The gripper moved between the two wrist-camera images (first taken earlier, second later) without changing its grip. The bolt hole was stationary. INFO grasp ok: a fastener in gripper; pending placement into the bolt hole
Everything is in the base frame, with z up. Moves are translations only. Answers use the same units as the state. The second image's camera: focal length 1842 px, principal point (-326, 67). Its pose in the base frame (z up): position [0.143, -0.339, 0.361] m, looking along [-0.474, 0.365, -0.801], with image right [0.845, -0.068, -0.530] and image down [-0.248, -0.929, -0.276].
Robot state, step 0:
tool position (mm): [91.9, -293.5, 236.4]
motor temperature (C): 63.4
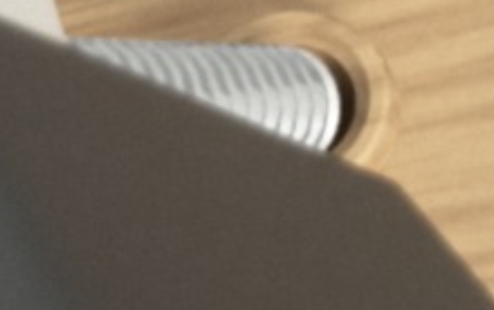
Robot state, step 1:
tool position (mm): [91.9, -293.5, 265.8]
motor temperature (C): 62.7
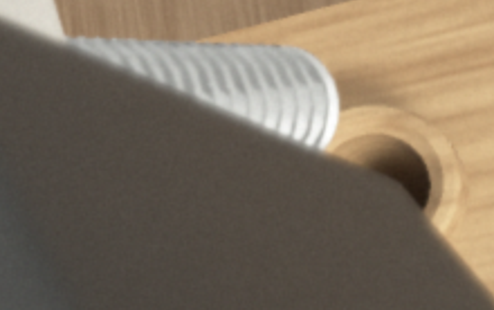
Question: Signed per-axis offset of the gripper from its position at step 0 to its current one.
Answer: [0.0, 0.0, 29.4]

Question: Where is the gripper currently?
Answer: [91.9, -293.5, 265.8]

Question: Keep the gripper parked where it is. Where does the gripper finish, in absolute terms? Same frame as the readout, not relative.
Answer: [91.9, -293.5, 265.8]
